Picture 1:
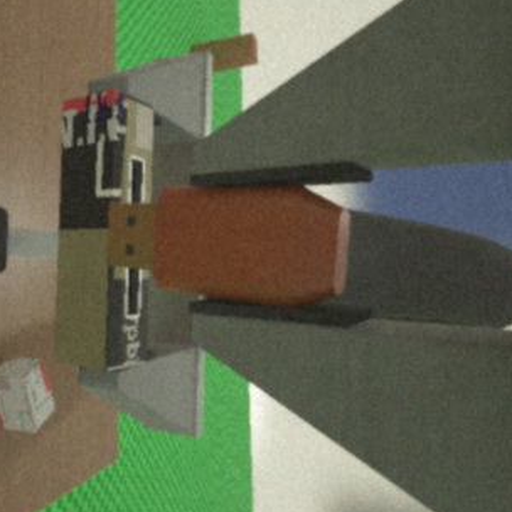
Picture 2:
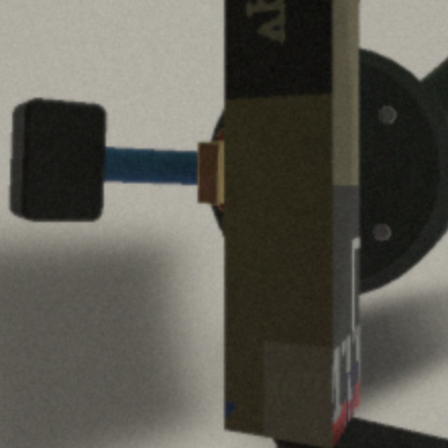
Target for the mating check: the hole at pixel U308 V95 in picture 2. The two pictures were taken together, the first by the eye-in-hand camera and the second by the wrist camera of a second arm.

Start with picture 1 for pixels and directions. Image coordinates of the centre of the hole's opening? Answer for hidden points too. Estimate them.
(133, 289)

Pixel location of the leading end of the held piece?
(114, 233)

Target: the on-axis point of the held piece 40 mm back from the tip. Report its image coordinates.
(324, 250)

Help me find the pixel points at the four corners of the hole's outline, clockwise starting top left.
(128, 264), (140, 264), (138, 314), (126, 316)

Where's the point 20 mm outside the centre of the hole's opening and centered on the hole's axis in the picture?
(206, 295)

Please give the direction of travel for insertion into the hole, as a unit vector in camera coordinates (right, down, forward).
[-0.79, -0.01, 0.61]

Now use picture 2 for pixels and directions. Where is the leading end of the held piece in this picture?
(207, 173)

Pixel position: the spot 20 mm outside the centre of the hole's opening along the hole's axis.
(336, 108)

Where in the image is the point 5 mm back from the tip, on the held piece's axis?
(217, 171)

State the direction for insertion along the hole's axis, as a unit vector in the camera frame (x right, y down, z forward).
[-0.41, 0.00, -0.91]

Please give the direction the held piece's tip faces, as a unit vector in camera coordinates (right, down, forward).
[-0.41, 0.07, -0.91]

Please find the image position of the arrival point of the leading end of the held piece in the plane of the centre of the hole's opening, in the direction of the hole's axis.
(178, 171)

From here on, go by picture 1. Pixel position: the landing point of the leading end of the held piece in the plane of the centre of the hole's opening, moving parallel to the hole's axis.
(68, 234)

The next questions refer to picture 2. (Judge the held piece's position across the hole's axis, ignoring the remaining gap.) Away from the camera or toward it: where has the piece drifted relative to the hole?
Away from it

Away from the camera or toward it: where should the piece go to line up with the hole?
Toward it

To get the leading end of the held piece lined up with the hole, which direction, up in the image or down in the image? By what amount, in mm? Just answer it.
Up, 16.6 mm

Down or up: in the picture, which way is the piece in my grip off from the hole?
down

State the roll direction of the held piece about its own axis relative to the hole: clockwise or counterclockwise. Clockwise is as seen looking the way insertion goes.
Counterclockwise

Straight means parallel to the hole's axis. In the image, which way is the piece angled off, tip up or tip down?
Tip down

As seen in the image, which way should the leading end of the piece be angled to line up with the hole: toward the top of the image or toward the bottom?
top

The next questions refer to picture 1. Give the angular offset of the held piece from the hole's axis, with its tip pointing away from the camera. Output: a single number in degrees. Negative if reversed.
0.0
